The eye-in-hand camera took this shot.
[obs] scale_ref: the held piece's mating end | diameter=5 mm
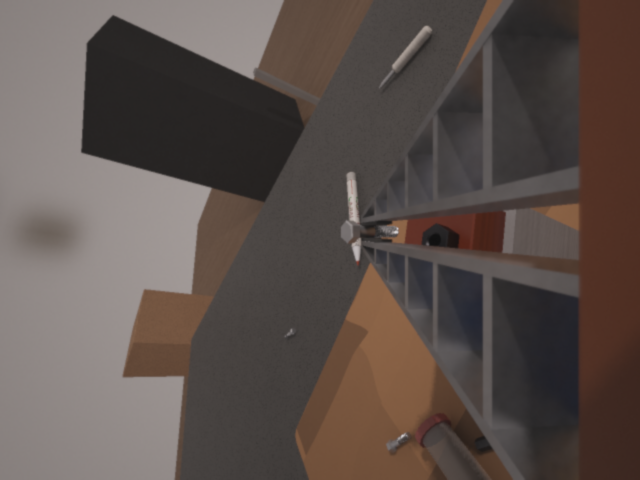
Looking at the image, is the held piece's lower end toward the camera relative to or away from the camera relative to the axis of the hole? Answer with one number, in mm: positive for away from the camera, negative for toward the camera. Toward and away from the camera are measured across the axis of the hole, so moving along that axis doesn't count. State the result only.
11.7

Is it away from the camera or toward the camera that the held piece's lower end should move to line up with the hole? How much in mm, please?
11.7 mm toward

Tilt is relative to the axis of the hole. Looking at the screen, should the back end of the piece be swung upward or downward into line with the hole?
upward
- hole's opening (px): [433, 240]
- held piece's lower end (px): [394, 231]
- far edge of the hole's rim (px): [427, 239]
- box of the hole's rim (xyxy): [427, 233, 439, 247]
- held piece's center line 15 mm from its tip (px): [366, 231]
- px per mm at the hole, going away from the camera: 1.9
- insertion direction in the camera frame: [0.85, 0.21, 0.48]
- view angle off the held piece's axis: 47°
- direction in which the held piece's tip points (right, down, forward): [0.87, 0.00, 0.49]
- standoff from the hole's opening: 10.8 mm
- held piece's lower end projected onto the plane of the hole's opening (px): [412, 236]
